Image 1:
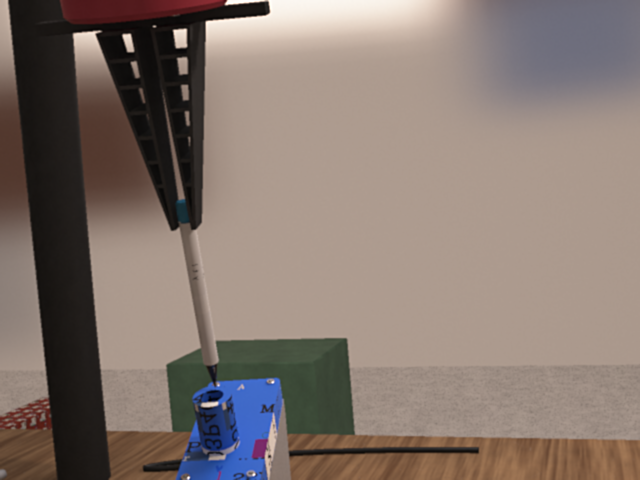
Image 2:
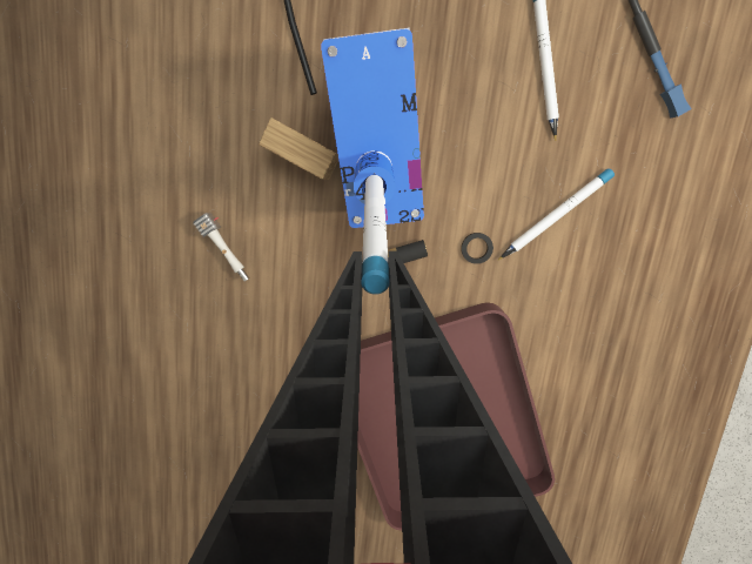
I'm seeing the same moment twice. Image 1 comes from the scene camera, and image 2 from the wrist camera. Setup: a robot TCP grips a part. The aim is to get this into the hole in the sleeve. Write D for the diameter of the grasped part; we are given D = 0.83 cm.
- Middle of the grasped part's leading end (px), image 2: (374, 173)

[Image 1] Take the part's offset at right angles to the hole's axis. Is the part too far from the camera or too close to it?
Too far from the camera, by 7 mm.
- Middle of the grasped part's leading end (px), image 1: (215, 387)
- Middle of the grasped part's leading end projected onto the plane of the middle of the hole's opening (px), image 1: (215, 388)
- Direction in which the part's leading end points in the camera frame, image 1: [0.10, 0.93, 0.36]
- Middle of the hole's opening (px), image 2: (374, 187)
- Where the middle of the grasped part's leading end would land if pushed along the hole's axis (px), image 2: (374, 172)

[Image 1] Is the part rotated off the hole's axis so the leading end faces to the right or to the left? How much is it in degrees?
0°

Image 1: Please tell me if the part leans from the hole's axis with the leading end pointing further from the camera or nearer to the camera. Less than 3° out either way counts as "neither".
neither
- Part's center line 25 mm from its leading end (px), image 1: (208, 347)
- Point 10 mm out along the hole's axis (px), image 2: (374, 193)
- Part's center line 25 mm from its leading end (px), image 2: (374, 189)
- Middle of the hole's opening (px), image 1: (212, 395)
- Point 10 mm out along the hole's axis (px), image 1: (209, 380)
